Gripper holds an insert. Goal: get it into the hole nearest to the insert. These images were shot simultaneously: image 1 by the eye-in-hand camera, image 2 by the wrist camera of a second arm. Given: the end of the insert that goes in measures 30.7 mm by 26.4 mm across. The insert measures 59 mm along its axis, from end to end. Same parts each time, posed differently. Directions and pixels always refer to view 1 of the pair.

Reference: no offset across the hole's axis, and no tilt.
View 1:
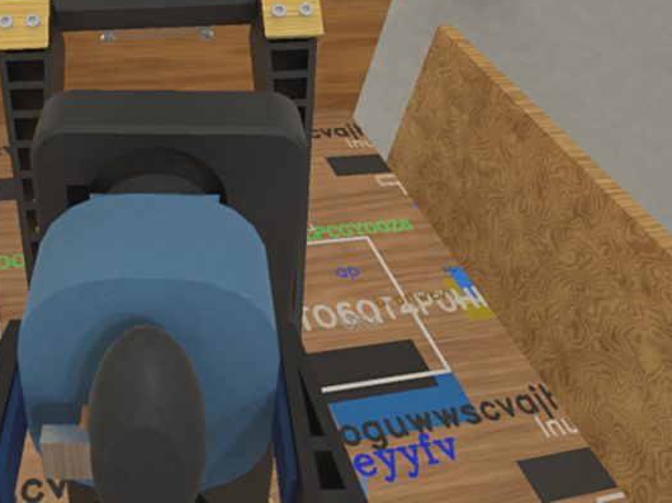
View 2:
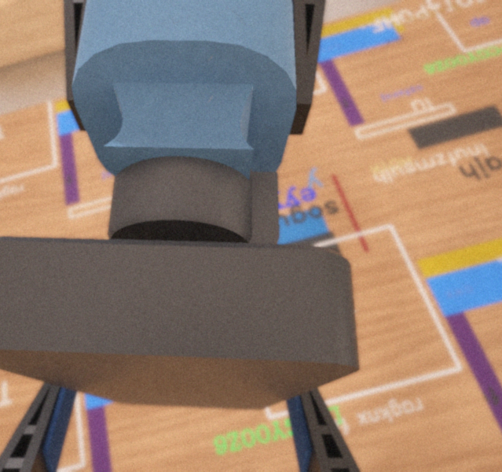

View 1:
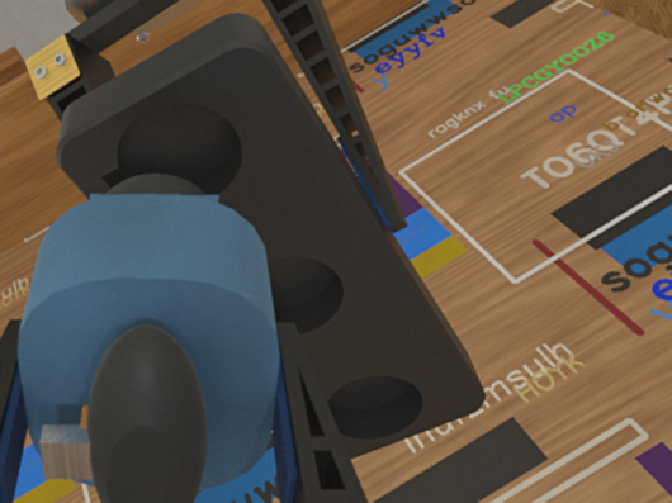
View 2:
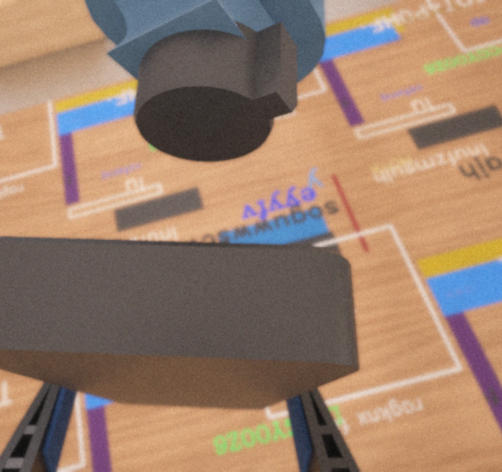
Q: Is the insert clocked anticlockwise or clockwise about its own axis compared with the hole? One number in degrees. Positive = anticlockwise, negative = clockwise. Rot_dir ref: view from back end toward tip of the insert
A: -33

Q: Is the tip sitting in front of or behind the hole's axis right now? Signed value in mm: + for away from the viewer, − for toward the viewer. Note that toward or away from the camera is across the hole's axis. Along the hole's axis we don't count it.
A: -2.7

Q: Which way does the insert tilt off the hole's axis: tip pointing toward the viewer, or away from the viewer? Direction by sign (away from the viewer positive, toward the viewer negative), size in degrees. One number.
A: 1

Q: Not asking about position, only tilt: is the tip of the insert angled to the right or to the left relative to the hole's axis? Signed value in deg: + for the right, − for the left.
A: 2
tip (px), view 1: (156, 222)
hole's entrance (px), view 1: (179, 156)
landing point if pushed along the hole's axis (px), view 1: (156, 148)

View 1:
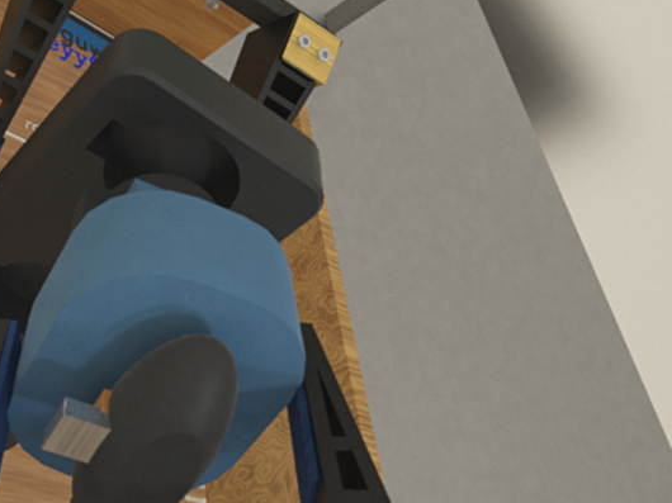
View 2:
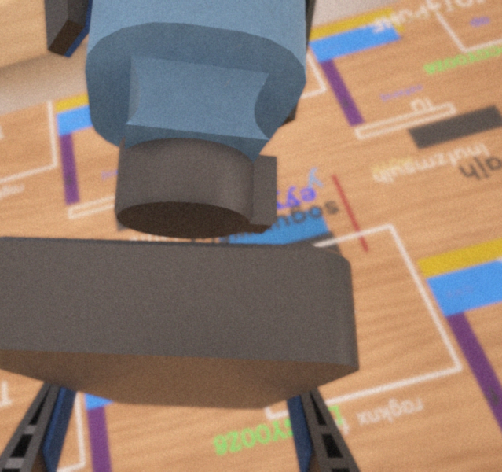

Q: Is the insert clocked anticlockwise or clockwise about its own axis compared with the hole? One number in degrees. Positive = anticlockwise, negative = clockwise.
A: 11

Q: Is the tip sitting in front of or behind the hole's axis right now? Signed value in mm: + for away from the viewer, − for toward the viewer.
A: 1.9

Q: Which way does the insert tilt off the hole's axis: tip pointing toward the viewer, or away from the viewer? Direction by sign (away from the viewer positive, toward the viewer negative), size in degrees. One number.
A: 6

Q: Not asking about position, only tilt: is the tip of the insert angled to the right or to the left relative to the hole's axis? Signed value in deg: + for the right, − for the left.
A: -4
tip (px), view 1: (159, 222)
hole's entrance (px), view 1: (171, 179)
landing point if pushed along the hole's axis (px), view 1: (164, 185)

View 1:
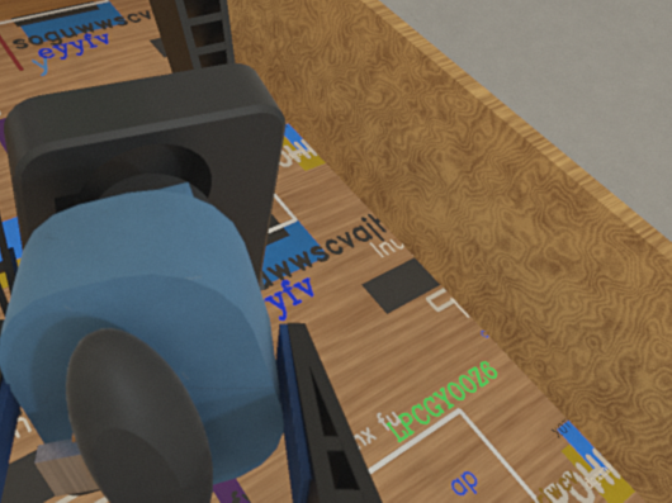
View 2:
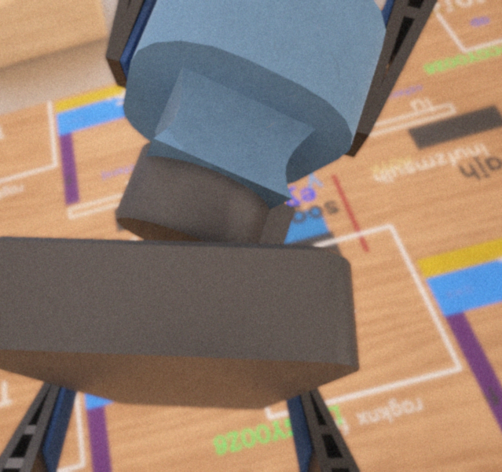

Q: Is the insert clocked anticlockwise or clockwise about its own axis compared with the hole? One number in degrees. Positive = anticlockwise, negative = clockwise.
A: 17

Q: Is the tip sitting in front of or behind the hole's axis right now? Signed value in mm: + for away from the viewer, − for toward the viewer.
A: 0.9

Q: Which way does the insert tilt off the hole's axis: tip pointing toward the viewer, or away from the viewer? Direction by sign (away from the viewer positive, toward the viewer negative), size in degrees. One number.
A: 14

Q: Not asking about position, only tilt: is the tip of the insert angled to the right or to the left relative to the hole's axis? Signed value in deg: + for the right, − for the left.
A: 15
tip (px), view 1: (154, 222)
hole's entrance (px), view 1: (145, 197)
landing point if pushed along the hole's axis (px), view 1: (145, 200)

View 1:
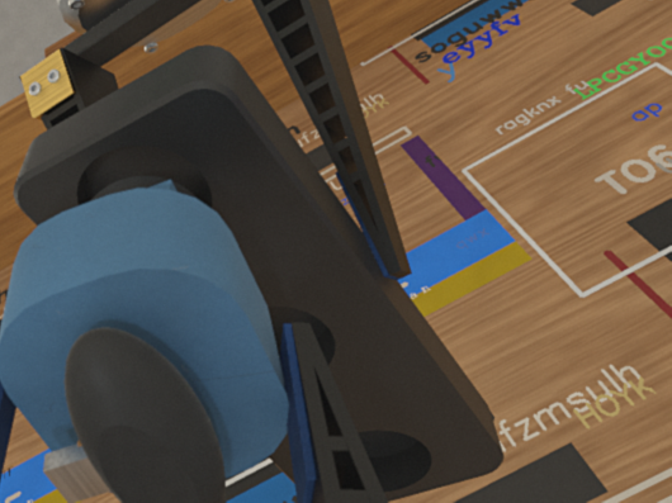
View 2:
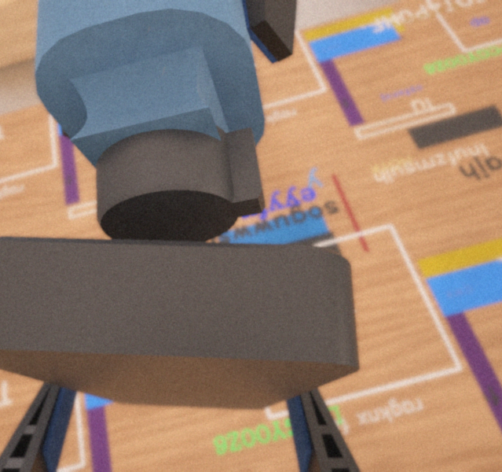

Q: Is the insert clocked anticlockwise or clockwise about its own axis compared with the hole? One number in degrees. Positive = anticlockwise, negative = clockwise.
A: -12

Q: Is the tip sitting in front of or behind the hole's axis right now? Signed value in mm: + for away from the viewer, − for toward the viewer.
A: -2.0

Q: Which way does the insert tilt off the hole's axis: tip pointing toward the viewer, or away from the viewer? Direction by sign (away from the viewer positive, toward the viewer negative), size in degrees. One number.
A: 5

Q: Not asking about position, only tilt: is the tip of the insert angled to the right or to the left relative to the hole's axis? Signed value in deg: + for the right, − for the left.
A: -6
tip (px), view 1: (144, 225)
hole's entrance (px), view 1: (144, 200)
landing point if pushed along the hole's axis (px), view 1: (149, 194)

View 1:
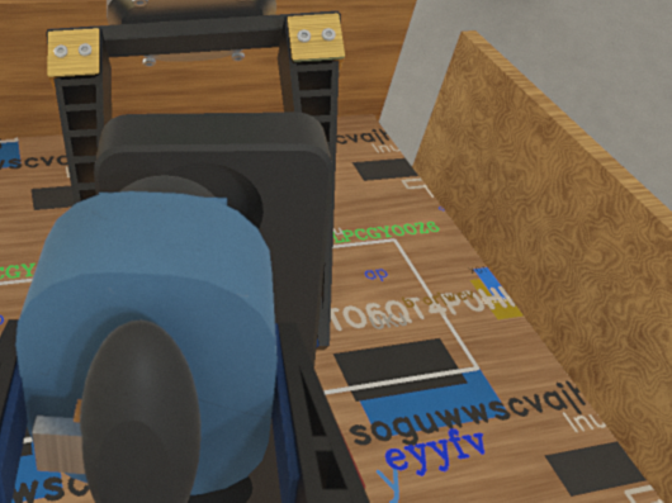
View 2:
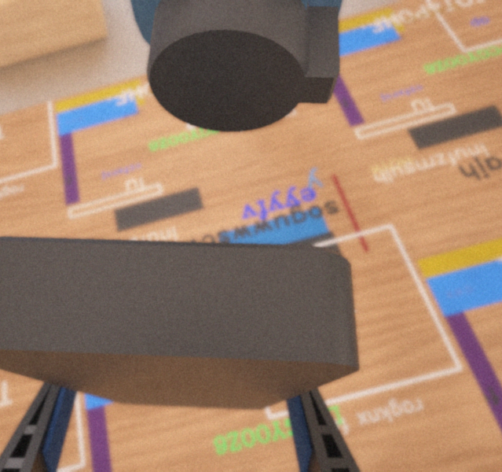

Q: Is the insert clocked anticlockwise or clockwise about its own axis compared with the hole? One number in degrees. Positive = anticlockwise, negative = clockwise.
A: -2

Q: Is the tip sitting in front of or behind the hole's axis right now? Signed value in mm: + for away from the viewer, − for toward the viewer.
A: -17.3

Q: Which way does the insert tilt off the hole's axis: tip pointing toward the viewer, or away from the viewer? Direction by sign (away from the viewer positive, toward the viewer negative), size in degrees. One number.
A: 1

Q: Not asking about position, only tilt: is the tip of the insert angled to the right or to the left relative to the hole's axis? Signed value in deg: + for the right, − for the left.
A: 2
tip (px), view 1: (167, 225)
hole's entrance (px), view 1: (203, 212)
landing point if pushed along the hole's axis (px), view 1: (171, 154)
